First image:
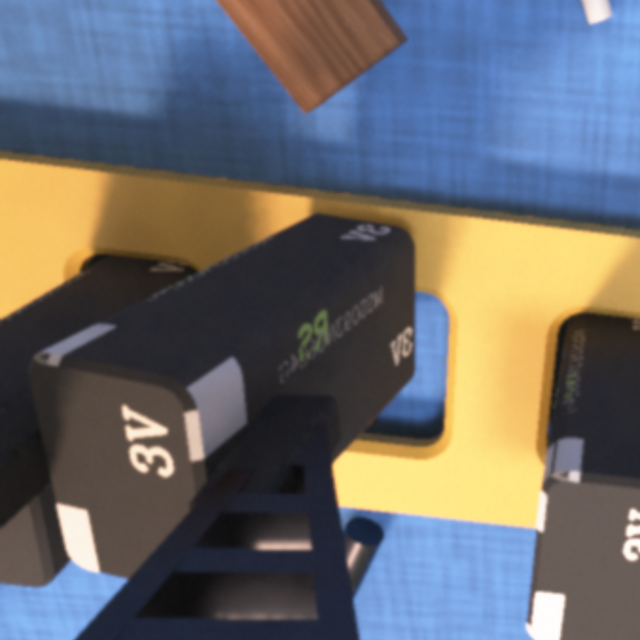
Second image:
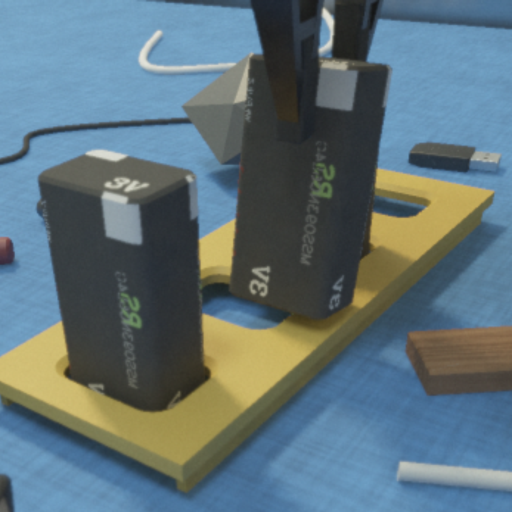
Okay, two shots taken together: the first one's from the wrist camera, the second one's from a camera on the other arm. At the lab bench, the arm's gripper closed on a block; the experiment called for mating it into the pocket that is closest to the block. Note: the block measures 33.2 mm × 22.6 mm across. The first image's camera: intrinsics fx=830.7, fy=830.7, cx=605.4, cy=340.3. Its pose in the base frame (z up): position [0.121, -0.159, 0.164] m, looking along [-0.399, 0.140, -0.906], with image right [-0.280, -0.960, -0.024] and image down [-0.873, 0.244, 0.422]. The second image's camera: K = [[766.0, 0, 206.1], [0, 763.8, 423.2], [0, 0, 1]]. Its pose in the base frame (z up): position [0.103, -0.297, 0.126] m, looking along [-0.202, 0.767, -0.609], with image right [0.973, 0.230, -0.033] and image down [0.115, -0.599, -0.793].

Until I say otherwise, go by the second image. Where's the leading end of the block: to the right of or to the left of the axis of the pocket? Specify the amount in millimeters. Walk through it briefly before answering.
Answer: Tip at [290, 298], pocket at [237, 295]
Gap along the axis ≈ 2.5 mm
Pushed straight in, it lands at [290, 305]
Its miss has a component of 52.7 px to the right
Scale that way ≈ 3.27 px/mm
Offset = 52.7 / 3.27 = 16.1 mm
Final answer: right, 16.1 mm
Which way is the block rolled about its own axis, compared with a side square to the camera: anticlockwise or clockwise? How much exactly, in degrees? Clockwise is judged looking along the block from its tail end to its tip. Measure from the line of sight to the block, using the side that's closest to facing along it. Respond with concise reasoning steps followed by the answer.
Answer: Across its tip, its midline runs from [246, 286] to [336, 312]
Square to the camera, that would run from [238, 292] to [342, 304]
So it's rolled about 27° clockwise
Final answer: clockwise, 27 degrees
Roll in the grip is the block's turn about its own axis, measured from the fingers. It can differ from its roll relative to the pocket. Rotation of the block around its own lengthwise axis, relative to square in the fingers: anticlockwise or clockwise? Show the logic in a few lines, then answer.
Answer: Across its tip, its midline runs from [246, 286] to [336, 312]
Square in the fingers, that would run from [244, 287] to [339, 310]
So it's rolled about 6° clockwise
Final answer: clockwise
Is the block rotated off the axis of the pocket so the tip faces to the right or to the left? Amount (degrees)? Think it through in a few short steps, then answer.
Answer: Tip at [290, 298]
50 mm back along its center line: [313, 122]
If it were straight, that would be at [296, 127]
The difference has a component of 17.4 px to the right
At about 3.81 px/mm, that's 17.4 / 3.81 = 4.6 mm
Its tail end leans asin(4.6 / 50) = 5° that way, so its tip points to the left
Final answer: left, 5 degrees
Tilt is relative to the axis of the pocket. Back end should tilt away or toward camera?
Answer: toward
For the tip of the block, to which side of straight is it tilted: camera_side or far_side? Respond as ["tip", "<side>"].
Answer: ["tip", "camera_side"]
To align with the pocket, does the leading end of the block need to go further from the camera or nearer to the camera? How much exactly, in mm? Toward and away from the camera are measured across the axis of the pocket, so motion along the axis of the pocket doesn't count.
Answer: further, 6.6 mm
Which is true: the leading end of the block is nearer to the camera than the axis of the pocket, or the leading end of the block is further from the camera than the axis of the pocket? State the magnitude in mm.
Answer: nearer, 6.6 mm
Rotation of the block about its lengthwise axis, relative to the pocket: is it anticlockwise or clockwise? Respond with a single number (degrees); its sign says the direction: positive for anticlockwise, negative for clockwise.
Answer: 1
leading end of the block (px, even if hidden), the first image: [363, 299]
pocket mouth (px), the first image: [382, 373]
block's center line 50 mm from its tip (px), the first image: [200, 425]
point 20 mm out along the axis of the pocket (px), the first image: [353, 422]
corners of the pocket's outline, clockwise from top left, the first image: [316, 283], [449, 299], [442, 455], [320, 441]
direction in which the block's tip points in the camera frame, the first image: [0.20, -0.40, 0.90]
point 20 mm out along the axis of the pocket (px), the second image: [236, 234]
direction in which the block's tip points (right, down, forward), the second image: [-0.07, 0.87, 0.49]
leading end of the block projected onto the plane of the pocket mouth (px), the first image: [366, 295]
